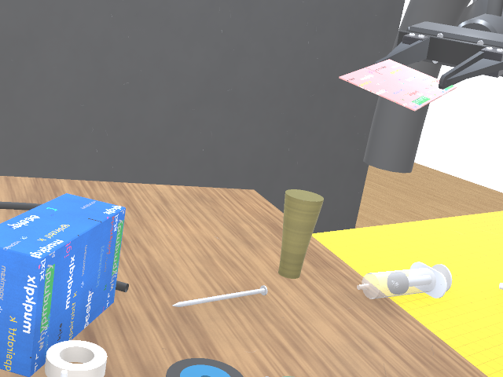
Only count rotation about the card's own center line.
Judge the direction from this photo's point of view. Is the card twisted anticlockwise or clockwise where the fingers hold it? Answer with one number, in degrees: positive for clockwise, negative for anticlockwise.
11
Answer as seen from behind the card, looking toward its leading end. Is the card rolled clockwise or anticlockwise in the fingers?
Anticlockwise
